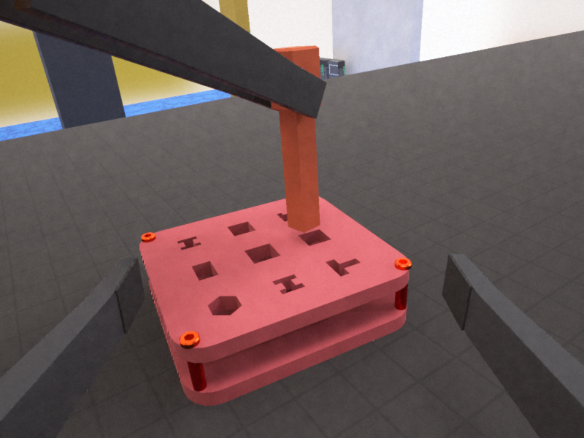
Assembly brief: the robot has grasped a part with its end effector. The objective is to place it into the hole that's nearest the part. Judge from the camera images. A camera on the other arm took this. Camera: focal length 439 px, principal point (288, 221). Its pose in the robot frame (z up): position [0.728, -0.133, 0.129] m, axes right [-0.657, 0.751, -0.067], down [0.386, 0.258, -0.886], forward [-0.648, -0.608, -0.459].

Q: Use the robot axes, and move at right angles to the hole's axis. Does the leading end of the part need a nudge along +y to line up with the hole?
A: Yes
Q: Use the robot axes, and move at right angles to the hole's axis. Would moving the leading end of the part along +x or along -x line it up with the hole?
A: -x
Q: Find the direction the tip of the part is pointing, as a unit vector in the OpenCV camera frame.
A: [0.07, 0.91, 0.40]
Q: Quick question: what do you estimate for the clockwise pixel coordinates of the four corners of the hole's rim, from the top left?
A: (297, 235), (319, 229), (331, 239), (309, 246)
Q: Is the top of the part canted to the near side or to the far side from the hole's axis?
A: Far side
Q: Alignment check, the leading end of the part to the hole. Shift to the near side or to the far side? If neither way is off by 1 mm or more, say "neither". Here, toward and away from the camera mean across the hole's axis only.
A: Far side
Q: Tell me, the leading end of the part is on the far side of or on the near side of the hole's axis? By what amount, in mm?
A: Near side, 1.8 mm
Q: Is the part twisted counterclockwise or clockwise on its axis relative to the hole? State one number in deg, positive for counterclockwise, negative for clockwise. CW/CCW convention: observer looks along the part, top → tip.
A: 18
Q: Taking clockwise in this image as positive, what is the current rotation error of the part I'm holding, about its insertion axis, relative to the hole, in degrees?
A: -18°
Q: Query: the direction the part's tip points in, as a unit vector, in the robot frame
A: [0.05, 0.05, -1.00]
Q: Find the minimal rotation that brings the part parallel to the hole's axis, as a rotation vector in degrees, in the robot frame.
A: [-3, 3, 0]
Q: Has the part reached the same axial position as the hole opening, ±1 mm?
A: No
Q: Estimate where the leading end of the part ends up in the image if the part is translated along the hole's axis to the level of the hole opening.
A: (304, 239)
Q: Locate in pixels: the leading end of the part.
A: (304, 225)
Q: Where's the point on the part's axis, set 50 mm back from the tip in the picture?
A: (296, 115)
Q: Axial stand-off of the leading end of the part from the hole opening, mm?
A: 7.3 mm
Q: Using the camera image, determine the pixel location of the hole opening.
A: (314, 237)
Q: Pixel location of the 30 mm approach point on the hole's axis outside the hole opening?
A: (311, 177)
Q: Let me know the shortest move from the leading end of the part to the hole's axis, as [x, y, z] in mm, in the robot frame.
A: [-4.2, 2.3, 0.0]
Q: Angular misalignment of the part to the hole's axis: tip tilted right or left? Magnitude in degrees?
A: 0°
